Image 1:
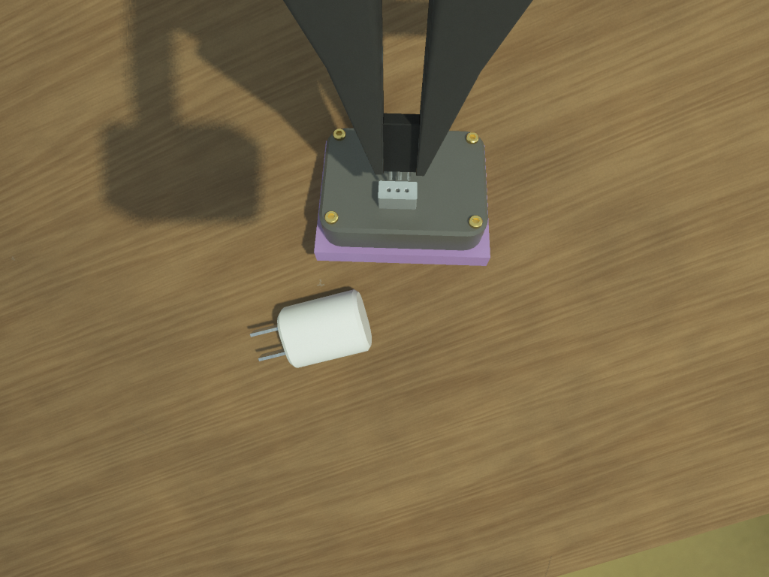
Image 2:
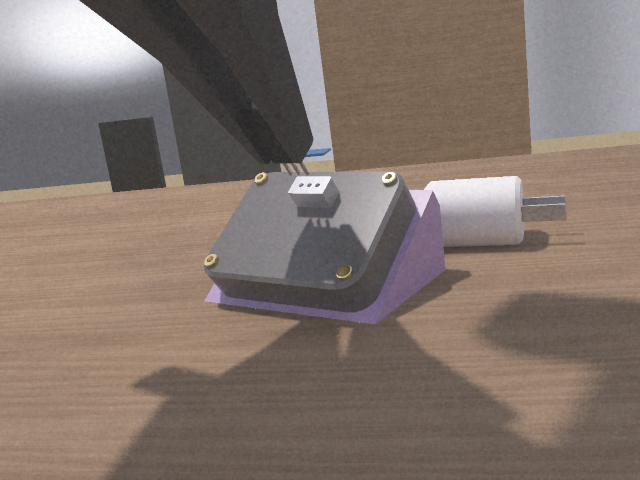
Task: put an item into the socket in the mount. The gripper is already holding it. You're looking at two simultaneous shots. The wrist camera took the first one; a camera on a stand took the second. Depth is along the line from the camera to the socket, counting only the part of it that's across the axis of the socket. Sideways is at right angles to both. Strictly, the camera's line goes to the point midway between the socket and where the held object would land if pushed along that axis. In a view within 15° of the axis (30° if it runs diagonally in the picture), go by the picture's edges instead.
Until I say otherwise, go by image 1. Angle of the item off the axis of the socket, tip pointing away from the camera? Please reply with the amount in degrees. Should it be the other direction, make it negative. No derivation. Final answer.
0.0
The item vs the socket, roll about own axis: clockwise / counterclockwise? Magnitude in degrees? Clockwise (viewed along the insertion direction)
0.0 degrees
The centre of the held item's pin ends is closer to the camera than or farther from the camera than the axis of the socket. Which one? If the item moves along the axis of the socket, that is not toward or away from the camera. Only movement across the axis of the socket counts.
Farther
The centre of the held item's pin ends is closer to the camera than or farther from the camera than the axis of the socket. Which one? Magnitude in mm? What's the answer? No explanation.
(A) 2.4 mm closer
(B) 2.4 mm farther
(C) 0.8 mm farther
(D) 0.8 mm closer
C
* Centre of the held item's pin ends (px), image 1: (399, 178)
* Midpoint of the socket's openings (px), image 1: (397, 190)
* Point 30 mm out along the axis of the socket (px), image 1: (399, 137)
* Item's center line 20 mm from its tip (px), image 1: (400, 143)
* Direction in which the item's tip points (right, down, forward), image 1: [0.00, 0.36, 0.93]
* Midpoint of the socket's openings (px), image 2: (309, 184)
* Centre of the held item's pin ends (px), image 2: (299, 174)
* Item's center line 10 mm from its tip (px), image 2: (286, 153)
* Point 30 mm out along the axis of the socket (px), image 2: (270, 121)
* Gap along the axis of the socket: 6.3 mm
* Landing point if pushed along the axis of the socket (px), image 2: (307, 186)
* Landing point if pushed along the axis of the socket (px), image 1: (399, 188)
